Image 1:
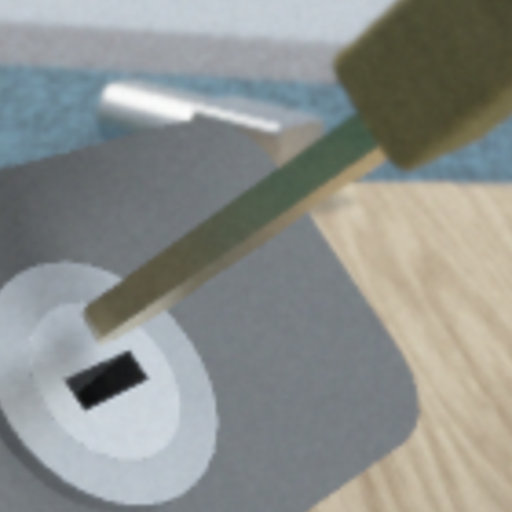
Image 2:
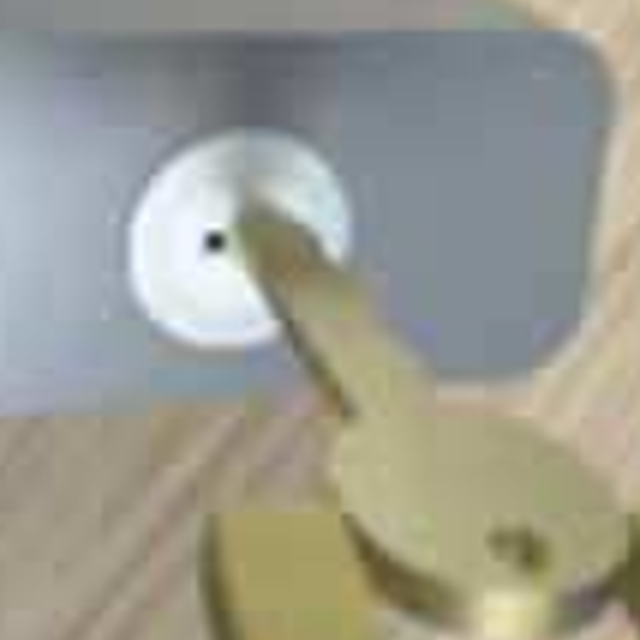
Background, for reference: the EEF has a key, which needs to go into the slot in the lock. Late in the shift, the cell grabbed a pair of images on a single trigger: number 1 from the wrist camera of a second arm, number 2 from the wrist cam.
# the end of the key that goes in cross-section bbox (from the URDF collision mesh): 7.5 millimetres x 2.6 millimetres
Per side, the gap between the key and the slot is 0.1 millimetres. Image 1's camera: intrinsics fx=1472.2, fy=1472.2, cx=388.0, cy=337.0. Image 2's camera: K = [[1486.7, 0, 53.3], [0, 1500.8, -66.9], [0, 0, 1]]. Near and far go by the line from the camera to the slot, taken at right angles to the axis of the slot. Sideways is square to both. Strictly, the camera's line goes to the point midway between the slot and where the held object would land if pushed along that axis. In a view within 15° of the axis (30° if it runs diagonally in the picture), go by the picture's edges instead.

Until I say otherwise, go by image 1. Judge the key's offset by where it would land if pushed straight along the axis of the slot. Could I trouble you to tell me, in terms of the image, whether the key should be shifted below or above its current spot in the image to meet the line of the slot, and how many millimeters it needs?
Below, 3.4 mm
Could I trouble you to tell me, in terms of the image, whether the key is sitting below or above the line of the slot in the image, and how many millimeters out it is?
Above, 3.4 mm
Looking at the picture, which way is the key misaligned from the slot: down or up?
Up
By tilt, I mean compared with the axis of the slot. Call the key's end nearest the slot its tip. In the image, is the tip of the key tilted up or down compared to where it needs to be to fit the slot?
up
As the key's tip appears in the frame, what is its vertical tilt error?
Tip tilted up
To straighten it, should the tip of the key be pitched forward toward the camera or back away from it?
The tip should be pitched back away from the camera.
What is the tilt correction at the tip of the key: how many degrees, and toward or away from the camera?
2° away from the camera
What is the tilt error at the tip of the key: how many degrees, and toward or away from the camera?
2° toward the camera
